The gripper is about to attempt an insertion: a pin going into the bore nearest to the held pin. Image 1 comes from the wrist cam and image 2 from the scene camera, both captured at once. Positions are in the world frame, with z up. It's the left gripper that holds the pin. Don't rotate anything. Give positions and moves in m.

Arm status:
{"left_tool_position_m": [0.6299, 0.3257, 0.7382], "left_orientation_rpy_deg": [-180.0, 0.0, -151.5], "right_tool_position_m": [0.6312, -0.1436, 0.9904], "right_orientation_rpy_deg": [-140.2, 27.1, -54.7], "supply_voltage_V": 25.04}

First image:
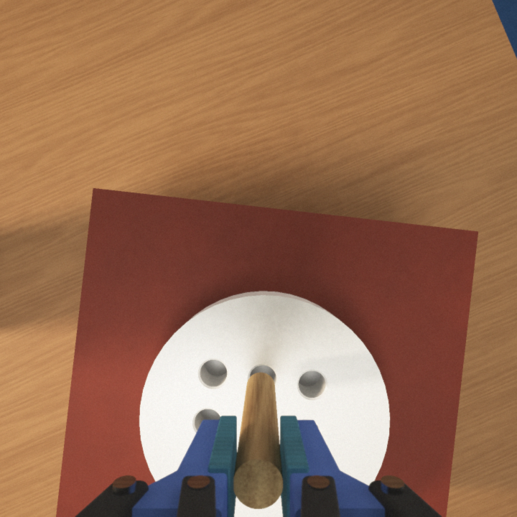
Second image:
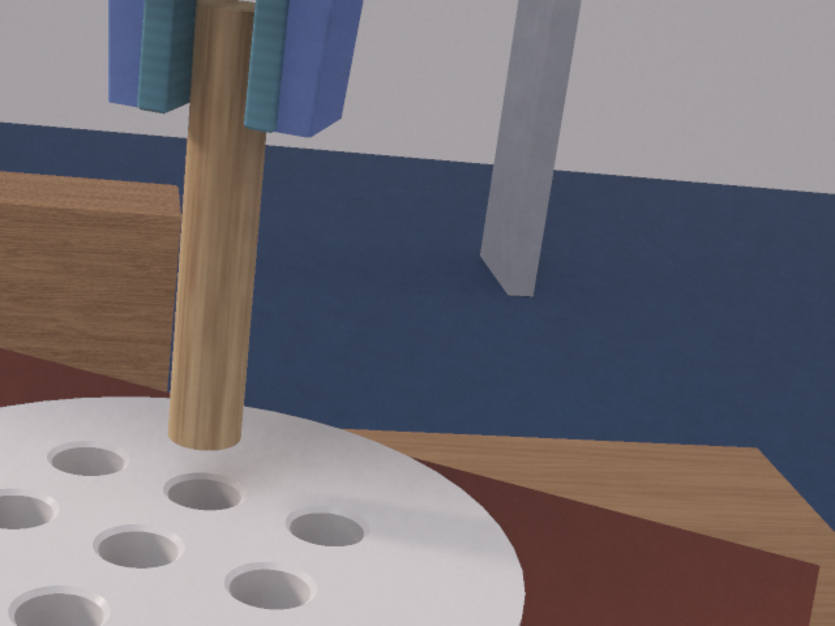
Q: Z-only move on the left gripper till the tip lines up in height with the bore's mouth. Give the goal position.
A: [0.6299, 0.3257, 0.7275]
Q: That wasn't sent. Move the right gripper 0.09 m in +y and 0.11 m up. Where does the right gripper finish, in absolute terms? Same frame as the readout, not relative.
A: [0.6312, -0.0536, 1.1004]
